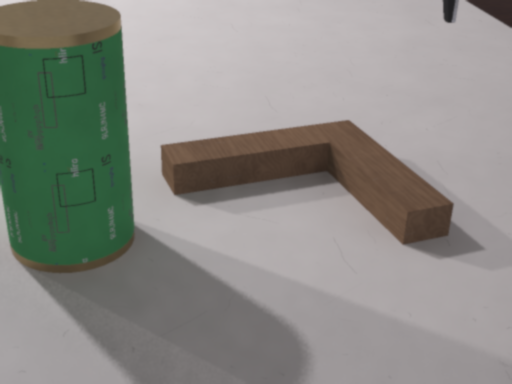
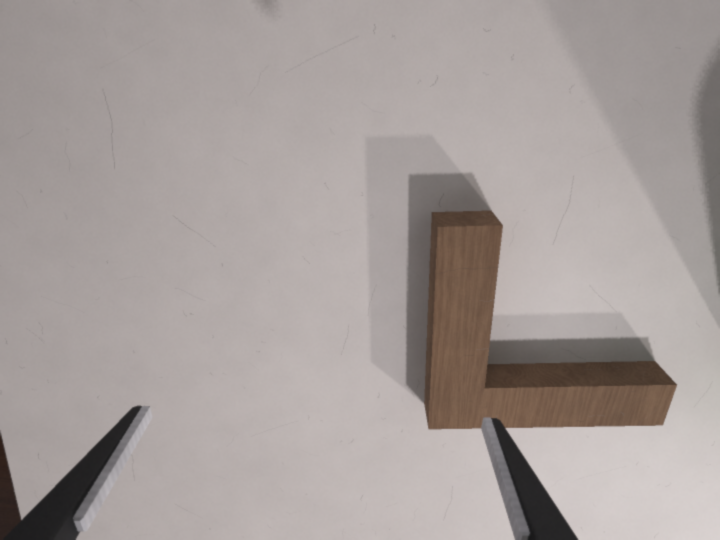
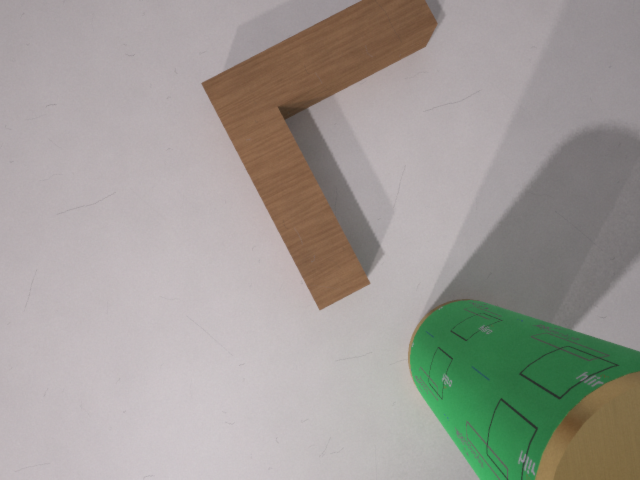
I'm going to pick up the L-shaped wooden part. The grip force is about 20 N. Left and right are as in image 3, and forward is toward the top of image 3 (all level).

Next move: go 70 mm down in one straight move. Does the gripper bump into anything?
No.
